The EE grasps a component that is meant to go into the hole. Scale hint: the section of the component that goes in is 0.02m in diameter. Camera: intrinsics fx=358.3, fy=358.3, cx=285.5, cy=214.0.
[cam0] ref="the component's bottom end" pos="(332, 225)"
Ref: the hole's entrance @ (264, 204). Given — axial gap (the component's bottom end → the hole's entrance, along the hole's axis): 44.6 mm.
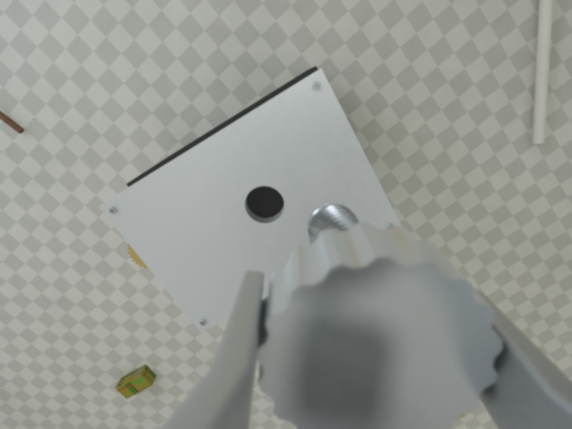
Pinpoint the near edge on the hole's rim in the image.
(263, 186)

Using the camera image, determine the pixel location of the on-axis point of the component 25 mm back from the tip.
(341, 254)

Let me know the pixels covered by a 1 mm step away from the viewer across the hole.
1.8

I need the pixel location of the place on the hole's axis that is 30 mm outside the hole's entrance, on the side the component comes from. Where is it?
(260, 227)

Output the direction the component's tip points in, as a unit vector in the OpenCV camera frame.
[0.00, -0.34, 0.94]

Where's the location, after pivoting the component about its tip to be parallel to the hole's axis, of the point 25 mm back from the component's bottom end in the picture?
(341, 255)

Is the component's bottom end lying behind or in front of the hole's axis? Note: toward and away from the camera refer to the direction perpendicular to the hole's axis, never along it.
in front

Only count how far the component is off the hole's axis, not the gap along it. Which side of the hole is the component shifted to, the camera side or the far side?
The camera side, 5 mm.

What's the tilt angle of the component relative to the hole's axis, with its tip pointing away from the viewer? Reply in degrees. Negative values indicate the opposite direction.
1

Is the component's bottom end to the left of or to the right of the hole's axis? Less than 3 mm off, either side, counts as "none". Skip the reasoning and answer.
right

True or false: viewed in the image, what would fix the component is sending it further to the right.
False
